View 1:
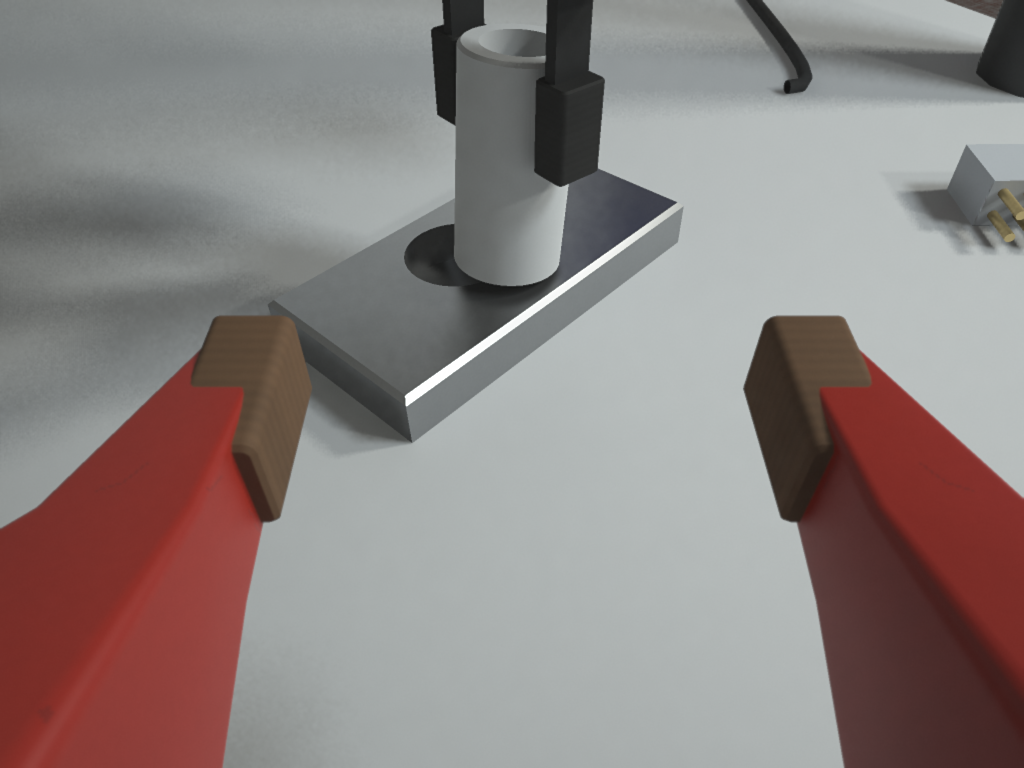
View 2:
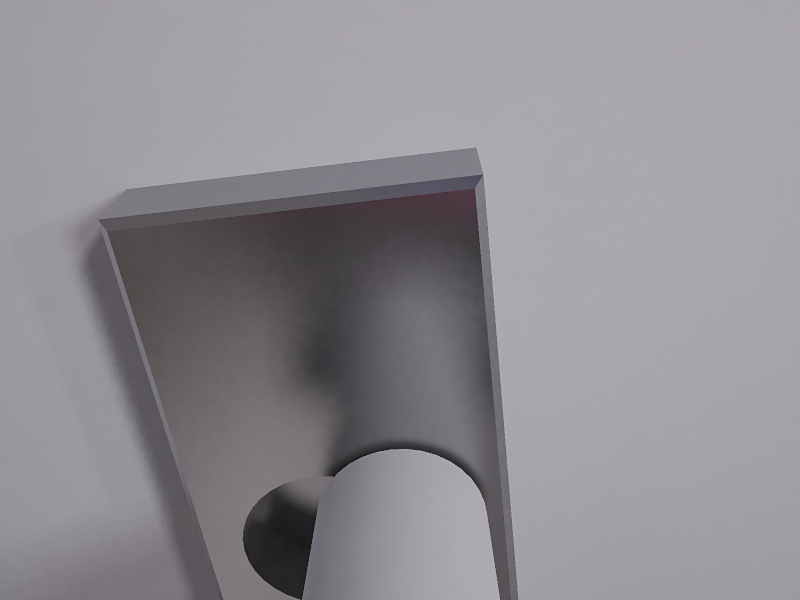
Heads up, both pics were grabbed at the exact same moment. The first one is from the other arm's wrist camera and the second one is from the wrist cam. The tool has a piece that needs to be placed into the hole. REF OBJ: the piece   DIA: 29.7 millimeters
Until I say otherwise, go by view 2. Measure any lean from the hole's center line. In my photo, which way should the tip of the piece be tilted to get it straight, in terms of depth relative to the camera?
Toward the camera
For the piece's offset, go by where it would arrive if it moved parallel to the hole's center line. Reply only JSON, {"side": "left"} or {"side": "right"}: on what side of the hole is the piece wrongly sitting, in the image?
{"side": "right"}
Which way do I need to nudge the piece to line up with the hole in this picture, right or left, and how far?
Left, 12.9 mm
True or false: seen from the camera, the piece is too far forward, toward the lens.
True
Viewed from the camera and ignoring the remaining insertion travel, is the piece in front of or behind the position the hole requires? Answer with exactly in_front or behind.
in_front
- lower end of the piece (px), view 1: x=506, y=256
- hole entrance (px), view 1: x=457, y=253
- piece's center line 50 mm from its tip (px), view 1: x=518, y=75
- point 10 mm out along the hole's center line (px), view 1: x=455, y=223
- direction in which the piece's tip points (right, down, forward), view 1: [-0.06, 0.75, 0.66]
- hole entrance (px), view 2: x=328, y=543
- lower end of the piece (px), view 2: x=401, y=522
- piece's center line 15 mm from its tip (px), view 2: x=401, y=582
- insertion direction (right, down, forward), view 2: [0.00, -0.45, 0.89]
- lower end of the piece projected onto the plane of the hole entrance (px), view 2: x=402, y=511
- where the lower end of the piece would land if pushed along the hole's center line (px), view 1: x=507, y=263
